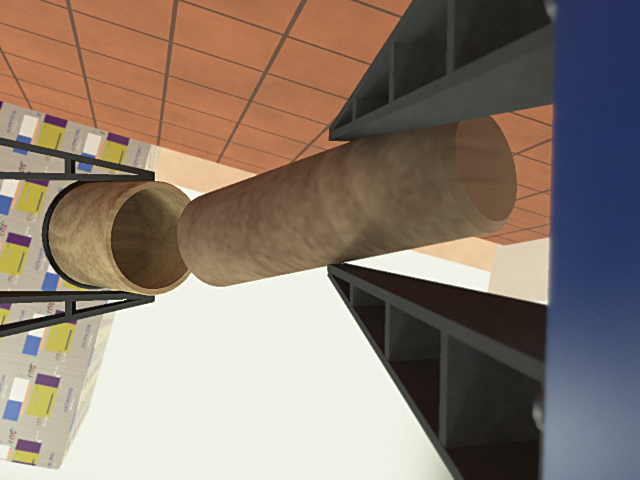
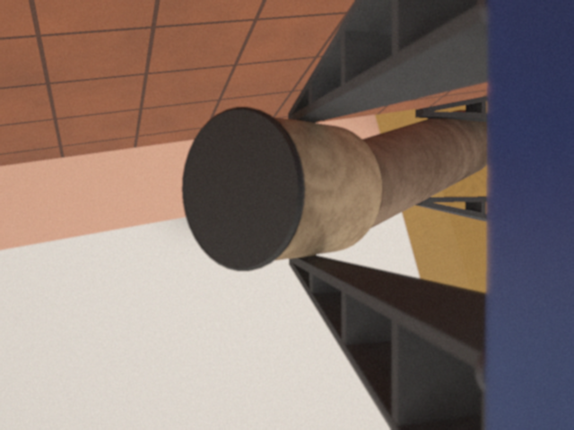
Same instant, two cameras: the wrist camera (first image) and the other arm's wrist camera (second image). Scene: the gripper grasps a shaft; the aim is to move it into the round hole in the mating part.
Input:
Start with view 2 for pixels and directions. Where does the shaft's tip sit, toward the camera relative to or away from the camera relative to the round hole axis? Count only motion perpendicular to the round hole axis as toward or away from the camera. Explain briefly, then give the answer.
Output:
View 2: tip at x=350, y=189, round hole at x=327, y=189
View 1: tip at x=213, y=241, round hole at x=156, y=238
Let g be the gap along the axis, d the offset away from view 2's camera, and s the offset downward in view 2
s ≈ 0.1 mm
In view 2 it looks 7.1 mm out along the axis: 0.57 g - 0.82 d = 7.1
In view 1 it looks 15.9 mm out along the axis: 0.55 g + 0.83 d + 0.08 s = 15.9
Solving: g = 20.5 mm, d = 5.6 mm
=> away
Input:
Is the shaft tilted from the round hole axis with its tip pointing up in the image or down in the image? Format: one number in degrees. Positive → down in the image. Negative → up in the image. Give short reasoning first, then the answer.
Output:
Tip at x=350, y=189
50 mm back along its center line: x=421, y=159
If it were straight, that would be at x=423, y=188
The difference has a component of 29.1 px up in the image
At about 2.69 px/mm, that's 29.1 / 2.69 = 10.8 mm
Its tail end leans asin(10.8 / 50) = 12° that way, so its tip points down in the image
=> 12
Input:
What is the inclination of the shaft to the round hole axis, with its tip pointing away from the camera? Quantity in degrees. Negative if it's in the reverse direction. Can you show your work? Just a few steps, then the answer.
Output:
Tip at x=350, y=189
50 mm back along its center line: x=421, y=159
If it were straight, that would be at x=423, y=188
The difference has a component of 0.1 px away from the camera
At about 2.46 px/mm, that's 0.1 / 2.46 = 0.0 mm
Its tail end leans asin(0.0 / 50) = 0° that way
=> 0
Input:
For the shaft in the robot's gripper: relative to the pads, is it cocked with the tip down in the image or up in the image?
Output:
down
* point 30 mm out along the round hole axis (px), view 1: x=218, y=243
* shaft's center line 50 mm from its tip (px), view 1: x=339, y=206
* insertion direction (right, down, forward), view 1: [-0.74, -0.04, 0.68]
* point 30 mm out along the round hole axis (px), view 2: x=381, y=188
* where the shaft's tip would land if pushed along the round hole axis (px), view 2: x=311, y=189
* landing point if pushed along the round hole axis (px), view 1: x=172, y=238
